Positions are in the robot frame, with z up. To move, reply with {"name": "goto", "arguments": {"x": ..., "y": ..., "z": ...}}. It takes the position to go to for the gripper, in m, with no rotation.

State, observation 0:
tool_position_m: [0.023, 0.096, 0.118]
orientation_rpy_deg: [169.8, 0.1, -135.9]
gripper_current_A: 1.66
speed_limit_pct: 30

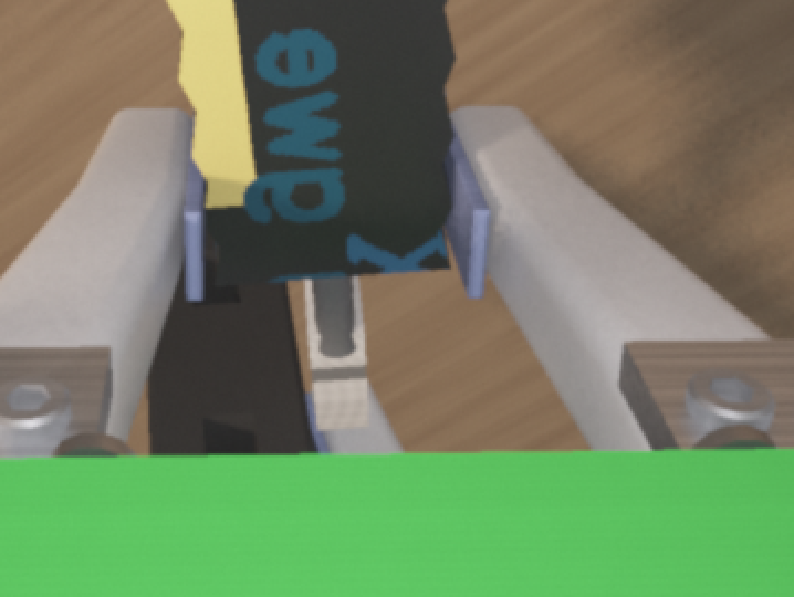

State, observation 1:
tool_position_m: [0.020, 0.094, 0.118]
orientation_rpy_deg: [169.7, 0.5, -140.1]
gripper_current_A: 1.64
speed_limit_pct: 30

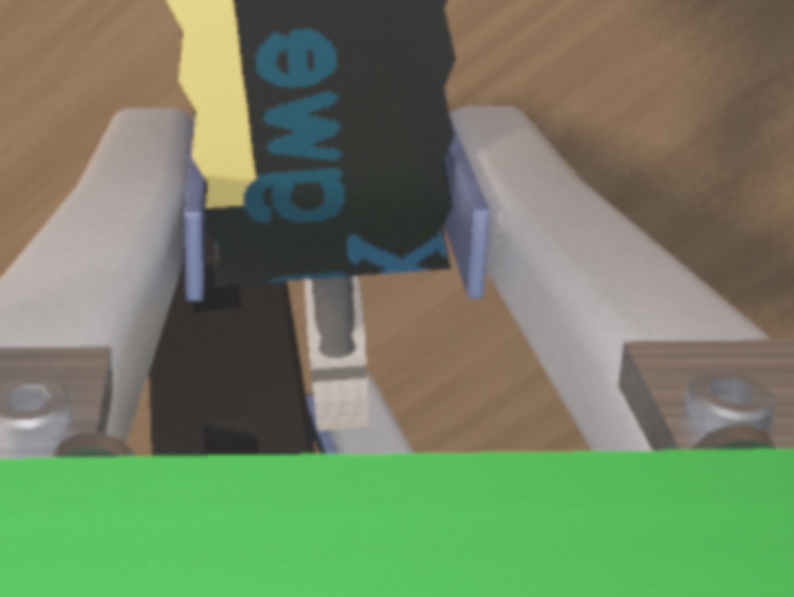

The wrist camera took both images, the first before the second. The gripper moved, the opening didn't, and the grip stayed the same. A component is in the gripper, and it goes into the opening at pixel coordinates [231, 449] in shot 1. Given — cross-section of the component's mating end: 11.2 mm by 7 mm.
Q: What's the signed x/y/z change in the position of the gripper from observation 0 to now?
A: [-0.003, -0.002, 0.000]
